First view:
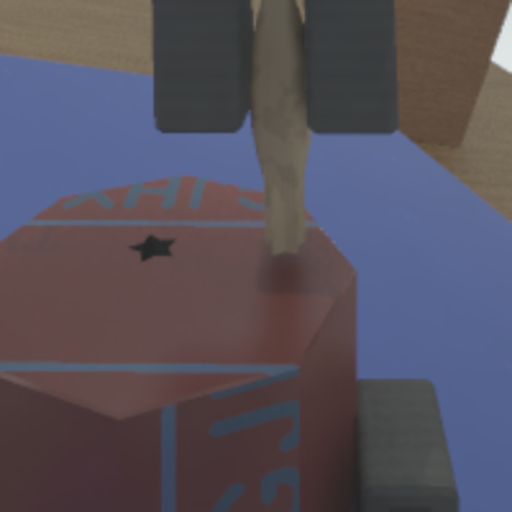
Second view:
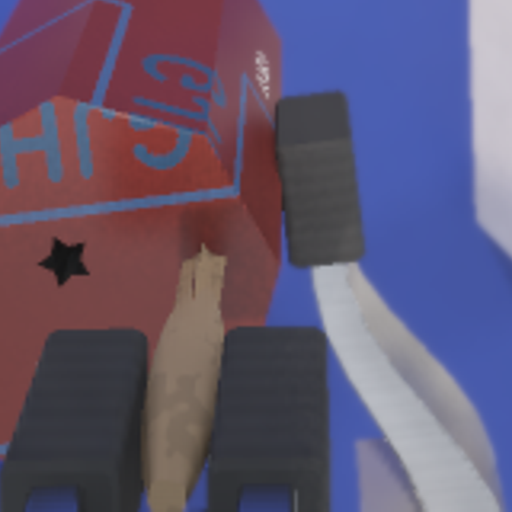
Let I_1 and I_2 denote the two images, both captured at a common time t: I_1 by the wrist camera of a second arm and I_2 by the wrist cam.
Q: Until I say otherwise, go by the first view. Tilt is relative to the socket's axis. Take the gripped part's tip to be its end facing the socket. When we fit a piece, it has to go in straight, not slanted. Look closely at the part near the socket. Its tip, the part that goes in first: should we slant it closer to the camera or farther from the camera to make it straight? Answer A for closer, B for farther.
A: B
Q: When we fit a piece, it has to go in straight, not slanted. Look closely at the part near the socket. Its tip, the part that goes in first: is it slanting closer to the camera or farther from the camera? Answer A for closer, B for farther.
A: A
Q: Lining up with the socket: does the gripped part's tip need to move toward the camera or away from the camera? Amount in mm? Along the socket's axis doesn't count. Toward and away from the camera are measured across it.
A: Away, 3 mm
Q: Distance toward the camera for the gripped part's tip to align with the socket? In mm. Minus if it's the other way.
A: -3
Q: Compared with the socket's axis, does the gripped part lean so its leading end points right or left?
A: Right
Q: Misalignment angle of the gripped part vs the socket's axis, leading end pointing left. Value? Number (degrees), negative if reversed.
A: -2
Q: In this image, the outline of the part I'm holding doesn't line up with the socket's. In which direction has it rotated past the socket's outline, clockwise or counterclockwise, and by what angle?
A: Clockwise, 17°.
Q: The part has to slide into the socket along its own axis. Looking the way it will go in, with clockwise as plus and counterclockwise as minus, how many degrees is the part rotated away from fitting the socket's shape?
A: +17°
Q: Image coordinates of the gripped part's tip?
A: (285, 245)
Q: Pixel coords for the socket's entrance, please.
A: (153, 247)
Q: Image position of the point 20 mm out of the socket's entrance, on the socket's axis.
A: (154, 62)
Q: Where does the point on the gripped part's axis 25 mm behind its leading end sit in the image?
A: (278, 9)
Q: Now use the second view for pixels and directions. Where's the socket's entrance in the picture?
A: (65, 261)
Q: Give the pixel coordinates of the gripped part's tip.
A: (205, 265)
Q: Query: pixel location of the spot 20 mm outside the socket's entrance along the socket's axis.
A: (16, 422)
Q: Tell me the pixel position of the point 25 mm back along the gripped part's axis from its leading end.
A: (170, 475)
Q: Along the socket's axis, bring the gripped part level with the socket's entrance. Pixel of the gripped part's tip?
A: (206, 257)
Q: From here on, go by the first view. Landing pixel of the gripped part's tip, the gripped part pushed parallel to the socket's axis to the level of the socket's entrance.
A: (285, 256)
